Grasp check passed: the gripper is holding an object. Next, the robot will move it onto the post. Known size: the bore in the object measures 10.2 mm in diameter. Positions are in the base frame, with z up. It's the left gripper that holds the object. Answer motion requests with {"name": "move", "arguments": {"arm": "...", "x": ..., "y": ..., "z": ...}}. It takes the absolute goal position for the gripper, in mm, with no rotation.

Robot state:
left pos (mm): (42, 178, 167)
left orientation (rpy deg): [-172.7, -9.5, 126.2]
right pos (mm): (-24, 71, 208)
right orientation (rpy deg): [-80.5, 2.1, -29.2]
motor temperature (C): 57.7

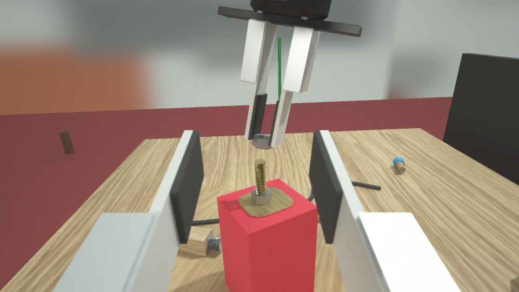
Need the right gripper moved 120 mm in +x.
{"name": "move", "arguments": {"arm": "right", "x": 96, "y": 71, "z": 208}}
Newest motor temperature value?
57.7 C
